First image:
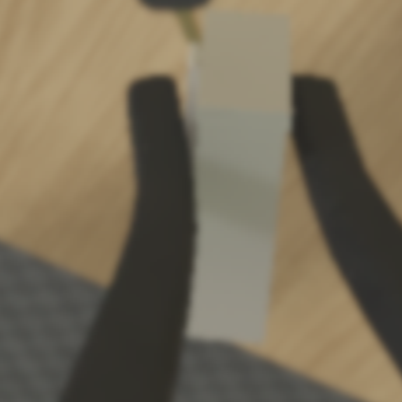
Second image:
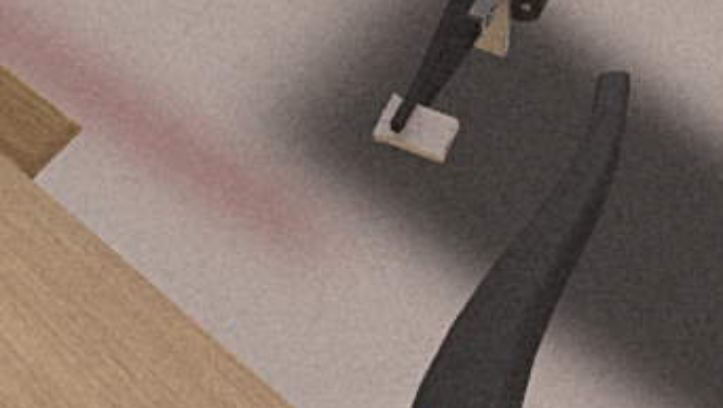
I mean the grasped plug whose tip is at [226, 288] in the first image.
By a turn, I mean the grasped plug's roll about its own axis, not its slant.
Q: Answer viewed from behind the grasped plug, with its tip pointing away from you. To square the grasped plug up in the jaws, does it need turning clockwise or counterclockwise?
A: Counterclockwise
